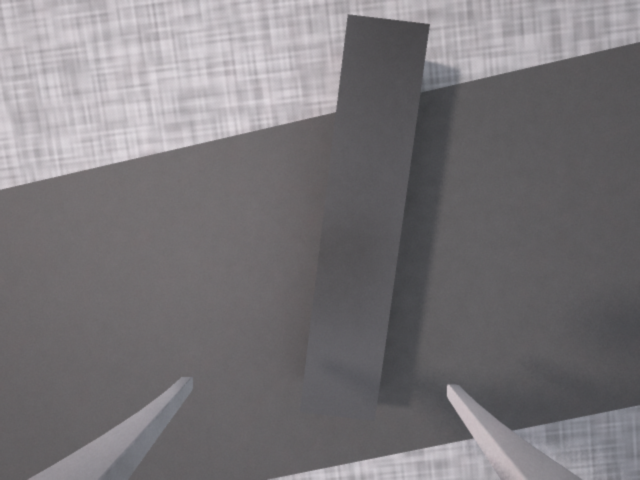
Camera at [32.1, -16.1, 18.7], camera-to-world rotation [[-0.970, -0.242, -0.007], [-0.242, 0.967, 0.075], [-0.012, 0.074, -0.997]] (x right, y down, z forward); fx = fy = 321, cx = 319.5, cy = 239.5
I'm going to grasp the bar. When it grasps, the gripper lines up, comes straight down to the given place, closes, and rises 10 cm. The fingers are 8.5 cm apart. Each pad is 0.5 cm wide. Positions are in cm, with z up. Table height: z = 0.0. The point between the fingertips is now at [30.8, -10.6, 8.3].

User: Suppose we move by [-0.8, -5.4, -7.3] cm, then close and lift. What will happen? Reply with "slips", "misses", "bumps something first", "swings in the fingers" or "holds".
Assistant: holds

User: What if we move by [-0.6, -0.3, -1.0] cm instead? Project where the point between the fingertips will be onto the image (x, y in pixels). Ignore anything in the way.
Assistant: [338, 366]

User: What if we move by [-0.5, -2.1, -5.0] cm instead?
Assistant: [340, 294]

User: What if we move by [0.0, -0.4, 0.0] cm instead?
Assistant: [322, 375]

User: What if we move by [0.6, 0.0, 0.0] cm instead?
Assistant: [302, 382]

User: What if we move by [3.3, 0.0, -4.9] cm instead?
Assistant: [254, 316]

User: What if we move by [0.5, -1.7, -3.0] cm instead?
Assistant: [319, 308]

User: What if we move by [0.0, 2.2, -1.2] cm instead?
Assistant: [305, 424]

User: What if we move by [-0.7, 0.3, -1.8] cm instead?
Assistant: [336, 374]
